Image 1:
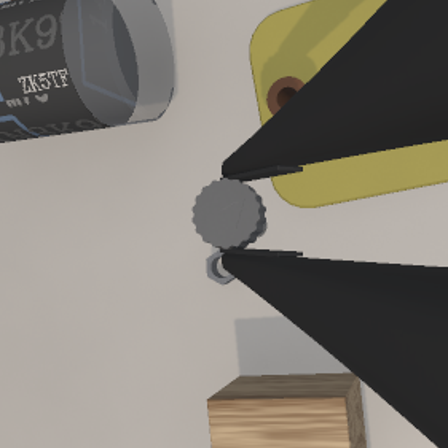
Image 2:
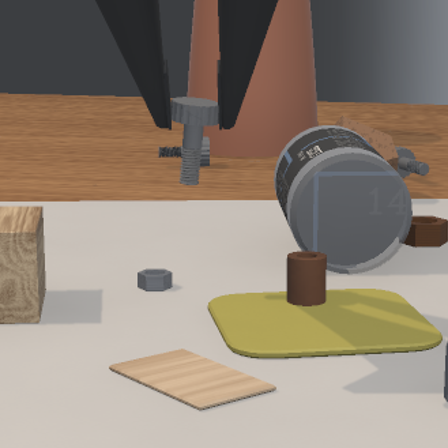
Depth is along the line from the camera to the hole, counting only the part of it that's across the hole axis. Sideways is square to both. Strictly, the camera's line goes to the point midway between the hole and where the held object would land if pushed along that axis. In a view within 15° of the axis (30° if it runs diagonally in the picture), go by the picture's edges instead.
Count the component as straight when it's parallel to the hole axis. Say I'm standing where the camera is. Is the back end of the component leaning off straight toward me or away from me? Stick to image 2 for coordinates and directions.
Toward

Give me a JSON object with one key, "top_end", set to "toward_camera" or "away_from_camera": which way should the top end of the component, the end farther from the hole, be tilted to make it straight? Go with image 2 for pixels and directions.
{"top_end": "away_from_camera"}

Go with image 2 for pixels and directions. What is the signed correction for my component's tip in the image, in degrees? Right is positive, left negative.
6°

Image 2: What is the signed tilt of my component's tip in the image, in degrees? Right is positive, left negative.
-6°

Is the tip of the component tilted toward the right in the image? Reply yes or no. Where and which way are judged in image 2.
no

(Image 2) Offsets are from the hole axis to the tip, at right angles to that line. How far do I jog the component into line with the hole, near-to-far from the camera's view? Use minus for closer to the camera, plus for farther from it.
-2.7 mm

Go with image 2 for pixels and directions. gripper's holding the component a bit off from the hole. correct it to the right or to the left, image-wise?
to the right

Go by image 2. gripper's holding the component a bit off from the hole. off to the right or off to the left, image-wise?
to the left
